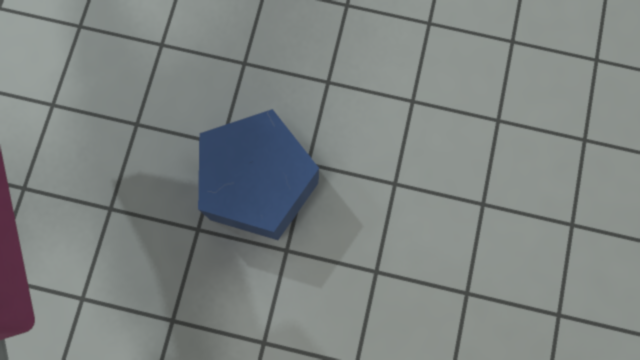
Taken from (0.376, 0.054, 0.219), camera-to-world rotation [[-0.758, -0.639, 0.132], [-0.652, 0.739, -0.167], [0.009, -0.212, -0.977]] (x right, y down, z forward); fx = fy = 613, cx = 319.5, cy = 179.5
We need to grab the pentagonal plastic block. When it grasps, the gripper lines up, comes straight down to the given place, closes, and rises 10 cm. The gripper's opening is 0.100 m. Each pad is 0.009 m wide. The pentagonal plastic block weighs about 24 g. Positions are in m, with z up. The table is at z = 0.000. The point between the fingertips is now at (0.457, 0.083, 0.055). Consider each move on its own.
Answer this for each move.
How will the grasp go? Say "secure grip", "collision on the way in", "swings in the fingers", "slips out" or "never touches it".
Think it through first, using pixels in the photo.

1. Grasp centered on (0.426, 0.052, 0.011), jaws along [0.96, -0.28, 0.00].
Open fingertips: (134, 95) and (284, 337)
Their height above the table: 0.011 m
Way in: clear.
The fingers overlap it by 0.013 m from their tips.
They meet a corner or a slope.
That's too steep for friction to hold.
Answer: slips out

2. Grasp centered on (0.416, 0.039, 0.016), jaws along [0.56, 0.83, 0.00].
Open fingertips: (104, 238) and (394, 163)
Their height above the table: 0.016 m
Way in: clear.
The fingers overlap it by 0.008 m from their tips.
Width at the pads: 0.040 m
Once gripped, the pads press on it head-on.
Weight: about 24 g
Center of mass: (256, 177), 0.008 m horizontally from the middle of where it's gripped
The pads can hold that.
Answer: secure grip

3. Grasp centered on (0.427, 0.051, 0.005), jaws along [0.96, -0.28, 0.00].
Open fingertips: (138, 97) and (284, 332)
Their height above the table: 0.005 m
Way in: clear.
The fingers overlap it by 0.019 m from their tips.
They meet a corner or a slope.
That's too steep for friction to hold.
Answer: slips out

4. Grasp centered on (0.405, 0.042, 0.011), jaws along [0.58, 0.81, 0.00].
Open fingertips: (125, 263) and (412, 195)
Their height above the table: 0.011 m
Way in: clear.
The fingers overlap it by 0.013 m from their tips.
They meet a corner or a slope.
That's too steep for friction to hold.
Answer: slips out
